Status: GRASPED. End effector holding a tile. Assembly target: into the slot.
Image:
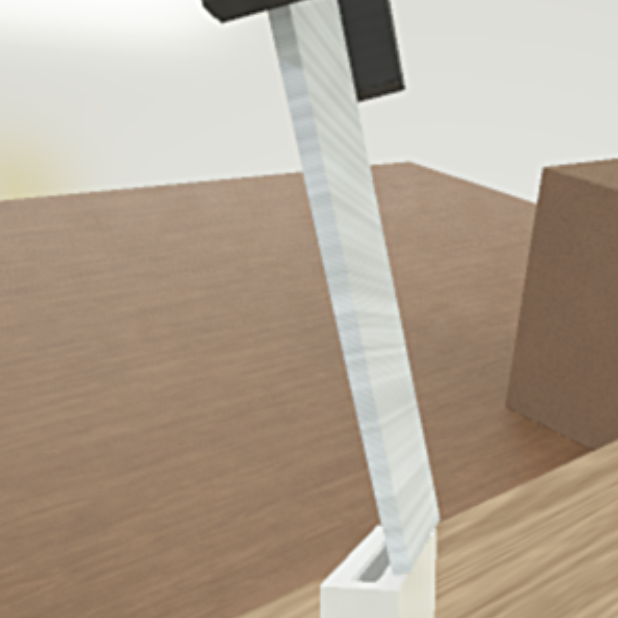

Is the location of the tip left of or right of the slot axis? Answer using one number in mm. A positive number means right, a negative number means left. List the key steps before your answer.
Tip at (419, 544), slot at (386, 553)
Gap along the axis ≈ 1.4 mm
Pushed straight in, it lands at (419, 555)
Its miss has a component of 32.7 px right
Scale that way ≈ 7.48 px/mm
Offset = 32.7 / 7.48 = 4.4 mm
Answer: 4.4
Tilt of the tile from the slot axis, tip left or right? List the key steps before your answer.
Tip at (419, 544)
50 mm back along its center line: (329, 115)
If it were straight, that would be at (425, 106)
The difference has a component of 96.1 px left
At about 8.9 px/mm, that's 96.1 / 8.9 = 10.8 mm
Its tail end leans asin(10.8 / 50) = 12° that way, so its tip points right
Answer: Right
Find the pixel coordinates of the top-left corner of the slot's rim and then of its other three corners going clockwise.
(395, 530), (412, 531), (375, 581), (353, 580)
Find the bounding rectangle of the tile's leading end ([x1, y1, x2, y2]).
[393, 519, 440, 576]
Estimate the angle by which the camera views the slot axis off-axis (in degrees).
77°
